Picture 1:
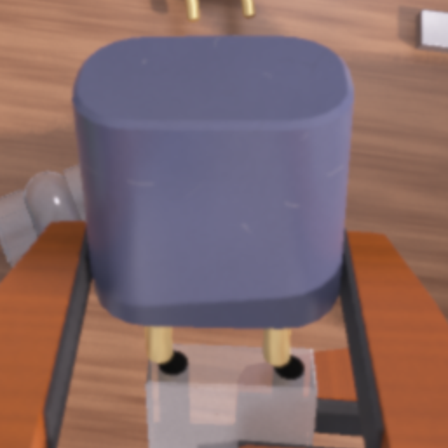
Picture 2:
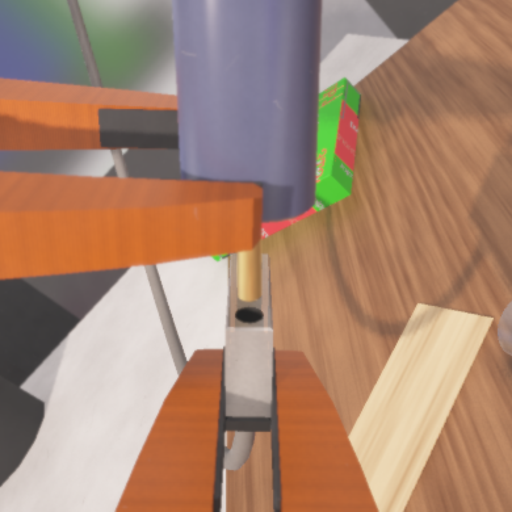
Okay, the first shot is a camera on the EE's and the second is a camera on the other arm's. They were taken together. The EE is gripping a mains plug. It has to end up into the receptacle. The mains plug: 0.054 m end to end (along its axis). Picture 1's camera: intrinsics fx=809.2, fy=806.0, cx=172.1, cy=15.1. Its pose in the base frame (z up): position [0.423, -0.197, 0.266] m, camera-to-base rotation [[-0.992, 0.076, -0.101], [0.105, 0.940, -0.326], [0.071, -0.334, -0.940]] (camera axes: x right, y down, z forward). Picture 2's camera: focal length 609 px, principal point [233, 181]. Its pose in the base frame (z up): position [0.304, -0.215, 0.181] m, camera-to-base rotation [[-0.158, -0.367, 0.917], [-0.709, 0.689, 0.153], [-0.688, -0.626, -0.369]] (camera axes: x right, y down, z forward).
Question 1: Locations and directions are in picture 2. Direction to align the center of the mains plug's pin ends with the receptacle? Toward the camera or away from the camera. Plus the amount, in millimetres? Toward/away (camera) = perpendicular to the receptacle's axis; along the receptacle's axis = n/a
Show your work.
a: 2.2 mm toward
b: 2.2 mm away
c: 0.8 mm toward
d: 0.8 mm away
Picture 2: tip at [249, 271], receptacle at [249, 286]
Picture 1: tip at [217, 354], receptacle at [230, 364]
Let g be the gap along the axis, d the offset away from picture 2's camera, and s the offset to the right in picture 2
s ≈ 0.0 mm
In picture 2 it looks 3.0 mm out along the axis: 0.85 g + 0.52 d = 3.0
In picture 1 it looks -2.2 mm across the axis (right is positive): -1.0 d - 0.01 s = -2.2
Solving: g = 2.2 mm, d = 2.2 mm
Answer: a
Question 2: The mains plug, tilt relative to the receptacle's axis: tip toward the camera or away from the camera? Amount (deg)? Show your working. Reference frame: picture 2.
If it were straight, the mains plug would be seen about 60° from end-on
It's seen about 61° from end-on
Its tail end leans 61 - 60 = 1° away from the camera, so its tip points toward the camera
Answer: Toward, 1 deg
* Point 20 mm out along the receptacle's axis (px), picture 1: [232, 273]
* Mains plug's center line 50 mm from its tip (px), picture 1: [212, 99]
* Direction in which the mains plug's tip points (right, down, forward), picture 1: [0.04, 0.89, 0.46]
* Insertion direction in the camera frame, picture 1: [0.02, 0.89, 0.45]
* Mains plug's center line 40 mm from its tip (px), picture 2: [248, 66]
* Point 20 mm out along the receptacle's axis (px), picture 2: [250, 191]
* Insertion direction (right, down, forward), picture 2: [0.00, 0.93, 0.37]
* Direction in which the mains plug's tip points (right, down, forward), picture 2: [0.02, 0.93, 0.35]
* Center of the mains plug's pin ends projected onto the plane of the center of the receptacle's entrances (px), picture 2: [249, 280]
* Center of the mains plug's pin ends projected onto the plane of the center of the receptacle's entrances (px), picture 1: [217, 364]
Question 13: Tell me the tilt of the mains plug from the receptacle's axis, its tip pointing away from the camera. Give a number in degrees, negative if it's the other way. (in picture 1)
1
